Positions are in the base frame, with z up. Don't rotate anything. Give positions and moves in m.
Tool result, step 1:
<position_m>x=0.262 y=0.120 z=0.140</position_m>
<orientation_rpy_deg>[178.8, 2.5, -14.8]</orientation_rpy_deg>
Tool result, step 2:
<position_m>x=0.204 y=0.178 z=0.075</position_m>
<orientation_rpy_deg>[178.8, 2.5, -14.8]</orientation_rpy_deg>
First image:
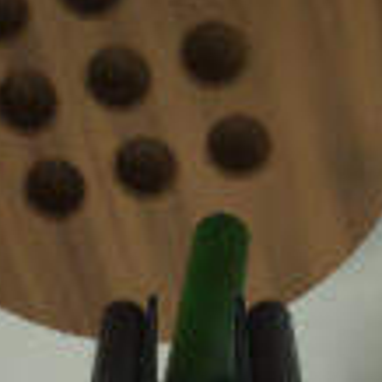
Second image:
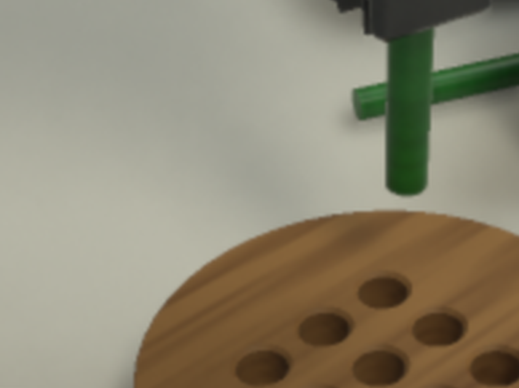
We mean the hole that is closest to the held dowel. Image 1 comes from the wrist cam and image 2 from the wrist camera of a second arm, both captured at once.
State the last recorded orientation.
[178.8, 2.5, -14.8]
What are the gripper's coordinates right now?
x=0.204 y=0.178 z=0.075
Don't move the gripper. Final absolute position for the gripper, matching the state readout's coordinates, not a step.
x=0.204 y=0.178 z=0.075
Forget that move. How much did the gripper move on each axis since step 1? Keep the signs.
x=-0.058 y=0.058 z=-0.065
